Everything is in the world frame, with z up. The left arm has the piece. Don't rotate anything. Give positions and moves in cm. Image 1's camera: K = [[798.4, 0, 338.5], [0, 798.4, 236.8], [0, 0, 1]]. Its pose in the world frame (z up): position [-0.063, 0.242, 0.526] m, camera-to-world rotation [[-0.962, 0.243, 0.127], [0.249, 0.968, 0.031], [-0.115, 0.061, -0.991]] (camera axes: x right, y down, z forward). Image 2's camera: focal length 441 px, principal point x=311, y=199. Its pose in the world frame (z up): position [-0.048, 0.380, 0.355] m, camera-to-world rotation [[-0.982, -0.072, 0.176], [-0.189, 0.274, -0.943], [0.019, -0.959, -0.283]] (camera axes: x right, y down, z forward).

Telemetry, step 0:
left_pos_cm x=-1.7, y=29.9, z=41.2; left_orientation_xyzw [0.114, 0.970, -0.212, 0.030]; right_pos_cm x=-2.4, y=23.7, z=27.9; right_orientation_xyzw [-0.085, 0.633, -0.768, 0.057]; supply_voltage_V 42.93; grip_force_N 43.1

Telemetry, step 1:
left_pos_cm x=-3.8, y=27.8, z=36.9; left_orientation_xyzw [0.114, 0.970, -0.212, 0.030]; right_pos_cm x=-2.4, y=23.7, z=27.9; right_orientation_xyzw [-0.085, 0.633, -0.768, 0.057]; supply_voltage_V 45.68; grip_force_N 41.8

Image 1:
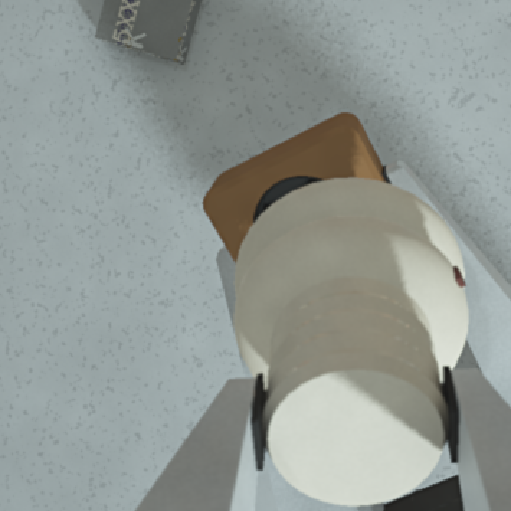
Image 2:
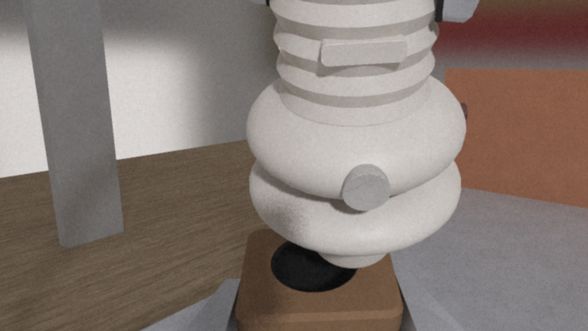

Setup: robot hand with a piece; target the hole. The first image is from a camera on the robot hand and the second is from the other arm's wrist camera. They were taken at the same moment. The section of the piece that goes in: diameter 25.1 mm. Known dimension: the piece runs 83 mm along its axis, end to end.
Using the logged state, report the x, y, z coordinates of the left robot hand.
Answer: x=-3.8, y=27.8, z=36.9

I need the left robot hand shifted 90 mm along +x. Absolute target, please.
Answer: x=5.2, y=27.8, z=36.9

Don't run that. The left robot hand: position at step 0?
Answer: x=-1.7, y=29.9, z=41.2

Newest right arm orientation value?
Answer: [-0.085, 0.633, -0.768, 0.057]
